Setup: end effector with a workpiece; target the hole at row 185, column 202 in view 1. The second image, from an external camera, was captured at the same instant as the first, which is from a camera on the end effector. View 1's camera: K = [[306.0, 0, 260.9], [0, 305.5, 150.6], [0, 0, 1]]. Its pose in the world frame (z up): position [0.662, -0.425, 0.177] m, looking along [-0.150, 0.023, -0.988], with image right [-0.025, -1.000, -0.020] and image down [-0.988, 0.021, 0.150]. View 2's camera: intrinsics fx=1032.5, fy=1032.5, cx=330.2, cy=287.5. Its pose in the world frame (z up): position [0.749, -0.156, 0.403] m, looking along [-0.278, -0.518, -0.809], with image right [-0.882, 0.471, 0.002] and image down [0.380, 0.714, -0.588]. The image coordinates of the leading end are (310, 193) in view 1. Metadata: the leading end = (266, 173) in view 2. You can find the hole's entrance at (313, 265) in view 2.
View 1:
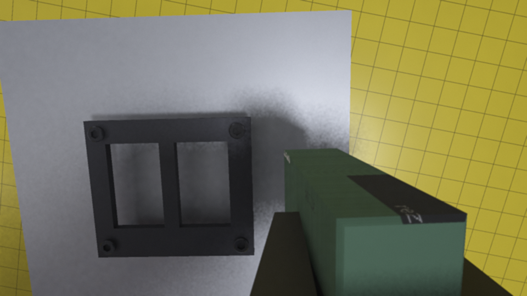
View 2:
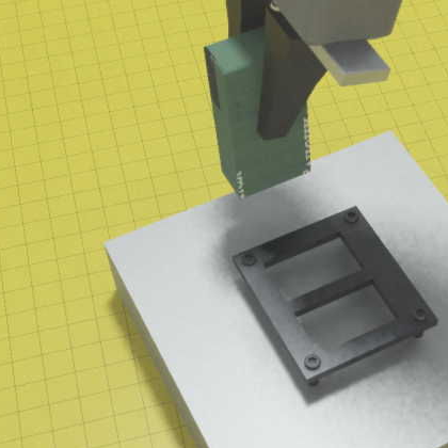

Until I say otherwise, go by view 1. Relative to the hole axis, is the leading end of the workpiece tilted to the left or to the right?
left
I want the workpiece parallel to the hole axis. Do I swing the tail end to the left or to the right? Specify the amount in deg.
left, 3°
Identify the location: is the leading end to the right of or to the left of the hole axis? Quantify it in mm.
right, 42.9 mm
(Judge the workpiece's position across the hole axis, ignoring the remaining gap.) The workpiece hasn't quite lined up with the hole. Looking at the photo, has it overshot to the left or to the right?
It has overshot to the right.
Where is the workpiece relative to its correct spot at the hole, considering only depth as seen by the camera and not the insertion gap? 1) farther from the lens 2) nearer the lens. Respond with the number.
2
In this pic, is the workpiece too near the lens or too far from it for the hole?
Too near
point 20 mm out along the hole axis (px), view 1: (191, 199)
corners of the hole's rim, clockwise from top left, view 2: (262, 263), (339, 231), (365, 267), (286, 301)
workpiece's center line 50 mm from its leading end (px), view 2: (257, 84)
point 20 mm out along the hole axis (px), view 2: (313, 236)
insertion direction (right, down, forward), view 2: [0.00, 0.59, 0.81]
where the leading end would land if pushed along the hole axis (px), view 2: (268, 197)
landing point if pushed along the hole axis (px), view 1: (304, 182)
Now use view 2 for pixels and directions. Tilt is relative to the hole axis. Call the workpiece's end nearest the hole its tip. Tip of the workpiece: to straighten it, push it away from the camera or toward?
Away
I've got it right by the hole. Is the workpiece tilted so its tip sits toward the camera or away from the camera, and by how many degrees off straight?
Tip toward the camera, 3°
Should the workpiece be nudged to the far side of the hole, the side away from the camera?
No
